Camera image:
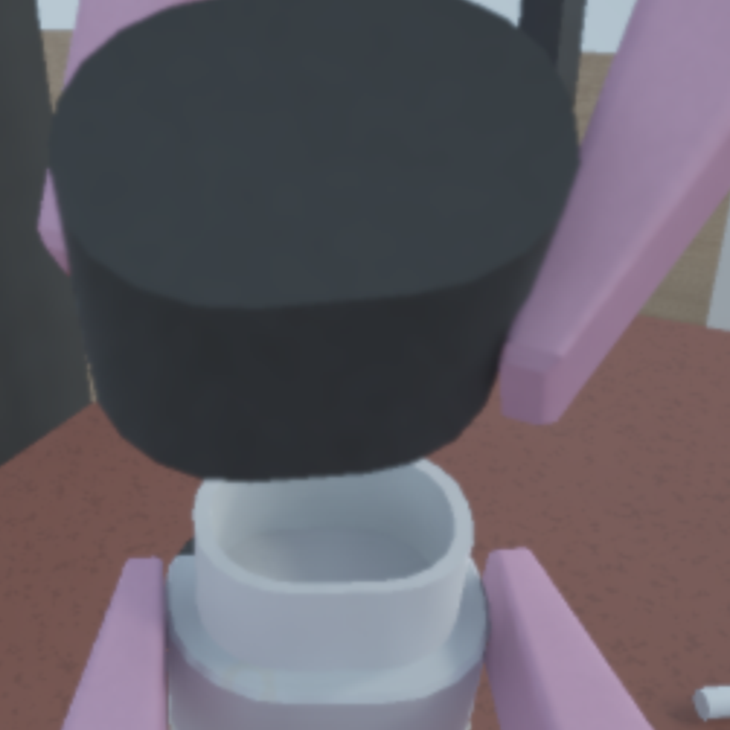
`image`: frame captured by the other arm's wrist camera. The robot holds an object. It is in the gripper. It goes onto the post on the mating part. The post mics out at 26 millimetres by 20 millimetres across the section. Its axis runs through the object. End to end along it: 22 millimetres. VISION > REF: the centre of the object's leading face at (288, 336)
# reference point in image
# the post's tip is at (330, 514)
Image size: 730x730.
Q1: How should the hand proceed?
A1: Swing the object's back end 2 degrees to the left and 20 degrees further from the camera, pivoting on its leading end. Turn it 3 degrees clockwise, as seen from its back end. Move the object 5 mm to the right and 5 mm further from the camera. Then slide it straight on.

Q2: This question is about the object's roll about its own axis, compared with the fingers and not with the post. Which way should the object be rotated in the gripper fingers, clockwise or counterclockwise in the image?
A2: Clockwise

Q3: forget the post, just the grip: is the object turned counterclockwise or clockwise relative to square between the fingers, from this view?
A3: counterclockwise

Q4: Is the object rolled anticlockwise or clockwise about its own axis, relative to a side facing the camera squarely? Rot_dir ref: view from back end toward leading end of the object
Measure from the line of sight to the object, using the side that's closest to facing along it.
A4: anticlockwise

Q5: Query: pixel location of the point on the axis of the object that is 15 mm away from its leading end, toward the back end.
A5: (299, 206)

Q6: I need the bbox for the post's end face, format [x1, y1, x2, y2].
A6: [193, 445, 473, 593]

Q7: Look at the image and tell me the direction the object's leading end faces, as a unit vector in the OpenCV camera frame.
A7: [0.10, 0.46, 0.88]

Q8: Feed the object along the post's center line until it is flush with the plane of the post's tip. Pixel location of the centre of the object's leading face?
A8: (279, 549)

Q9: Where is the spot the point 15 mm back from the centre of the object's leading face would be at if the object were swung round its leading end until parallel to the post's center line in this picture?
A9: (296, 156)

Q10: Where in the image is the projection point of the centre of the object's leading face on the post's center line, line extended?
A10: (348, 301)
